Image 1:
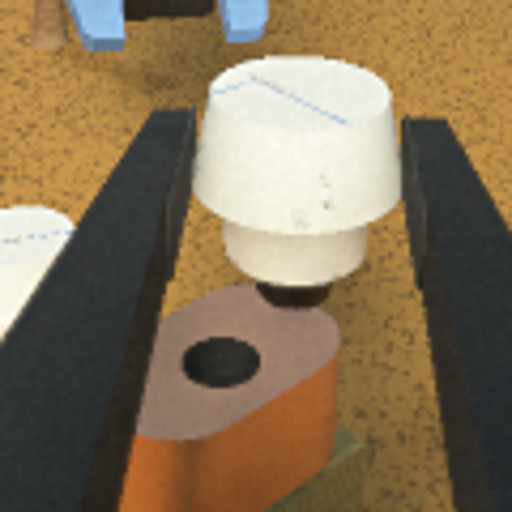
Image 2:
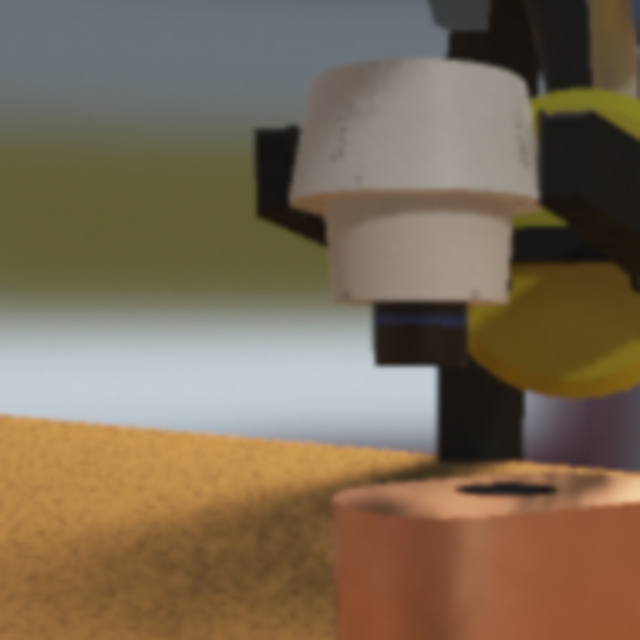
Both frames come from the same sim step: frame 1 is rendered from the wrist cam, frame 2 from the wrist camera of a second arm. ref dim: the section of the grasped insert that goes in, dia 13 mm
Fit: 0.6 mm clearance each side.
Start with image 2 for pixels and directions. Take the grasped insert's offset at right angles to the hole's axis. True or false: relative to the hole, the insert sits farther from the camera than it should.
True
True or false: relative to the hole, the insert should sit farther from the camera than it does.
False
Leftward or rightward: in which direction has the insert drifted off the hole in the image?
Leftward
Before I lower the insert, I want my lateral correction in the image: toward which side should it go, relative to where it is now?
The right.
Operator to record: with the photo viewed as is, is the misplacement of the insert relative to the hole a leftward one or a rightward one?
Leftward
